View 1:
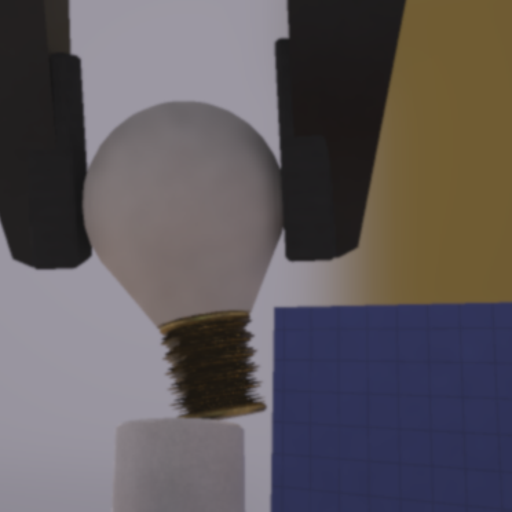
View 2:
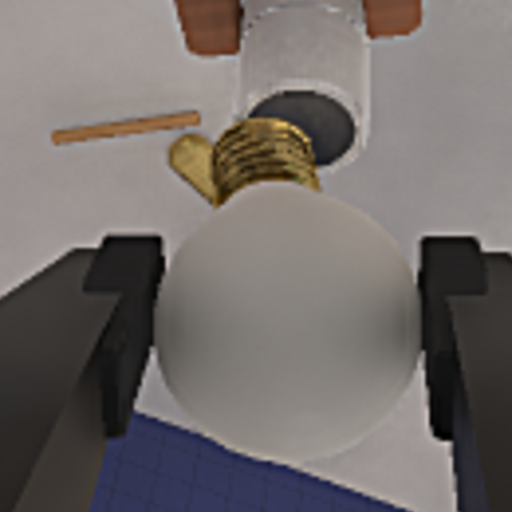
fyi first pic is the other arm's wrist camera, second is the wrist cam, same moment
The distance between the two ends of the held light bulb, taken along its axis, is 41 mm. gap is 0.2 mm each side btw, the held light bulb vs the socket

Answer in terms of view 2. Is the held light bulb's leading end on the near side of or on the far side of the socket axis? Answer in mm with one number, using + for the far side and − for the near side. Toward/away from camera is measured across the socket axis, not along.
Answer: +3
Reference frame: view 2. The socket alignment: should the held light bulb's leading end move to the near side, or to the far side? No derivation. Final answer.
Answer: near side
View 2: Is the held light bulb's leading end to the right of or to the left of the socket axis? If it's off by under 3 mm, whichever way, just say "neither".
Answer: left
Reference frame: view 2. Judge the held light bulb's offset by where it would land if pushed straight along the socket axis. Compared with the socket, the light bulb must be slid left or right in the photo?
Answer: Right
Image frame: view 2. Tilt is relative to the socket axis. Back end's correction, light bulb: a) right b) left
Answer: b
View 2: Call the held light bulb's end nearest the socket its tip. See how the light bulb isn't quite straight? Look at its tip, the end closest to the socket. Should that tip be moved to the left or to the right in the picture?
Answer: Right
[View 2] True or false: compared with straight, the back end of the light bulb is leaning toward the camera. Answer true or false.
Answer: true
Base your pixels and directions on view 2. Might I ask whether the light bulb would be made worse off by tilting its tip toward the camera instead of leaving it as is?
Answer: No
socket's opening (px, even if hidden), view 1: [179, 426]
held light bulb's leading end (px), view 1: [220, 418]
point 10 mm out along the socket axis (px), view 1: [181, 341]
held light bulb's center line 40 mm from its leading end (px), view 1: [169, 113]
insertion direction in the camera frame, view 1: [-0.01, 0.91, -0.41]
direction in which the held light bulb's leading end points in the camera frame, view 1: [0.16, 0.93, -0.32]
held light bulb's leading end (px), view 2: [260, 156]
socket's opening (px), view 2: [300, 131]
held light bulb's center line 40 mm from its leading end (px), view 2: [305, 421]
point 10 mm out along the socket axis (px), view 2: [297, 195]
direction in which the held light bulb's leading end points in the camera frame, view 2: [-0.16, -0.63, 0.76]
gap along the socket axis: 1 mm
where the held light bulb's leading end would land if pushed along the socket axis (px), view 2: [261, 148]
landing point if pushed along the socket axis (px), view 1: [220, 429]
